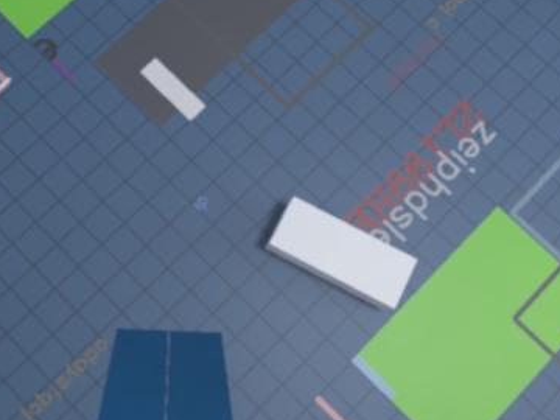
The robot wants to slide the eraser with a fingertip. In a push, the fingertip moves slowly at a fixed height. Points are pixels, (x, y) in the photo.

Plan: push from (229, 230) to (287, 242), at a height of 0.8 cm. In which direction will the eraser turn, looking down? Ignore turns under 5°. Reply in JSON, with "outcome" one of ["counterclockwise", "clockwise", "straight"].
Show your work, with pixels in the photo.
In the photo, it goes mostly right.
The center of mass is at (339, 253).
The push's line passes through the center of mass.
Pushing right, through the center of mass, slides it with almost no turn.
Answer: {"outcome": "straight"}
